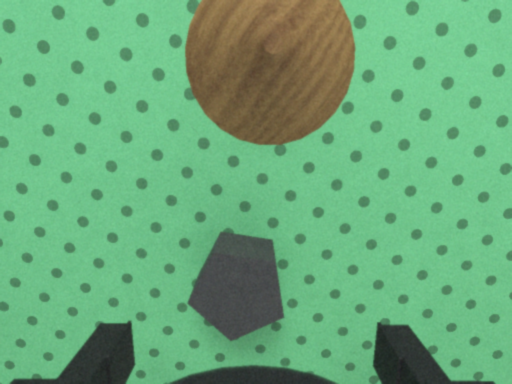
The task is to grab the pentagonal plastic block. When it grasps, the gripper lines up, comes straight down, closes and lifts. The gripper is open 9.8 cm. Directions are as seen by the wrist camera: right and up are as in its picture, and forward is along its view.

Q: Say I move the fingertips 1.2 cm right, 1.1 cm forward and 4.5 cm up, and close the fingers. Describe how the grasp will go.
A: The fingers miss it, and close on air.
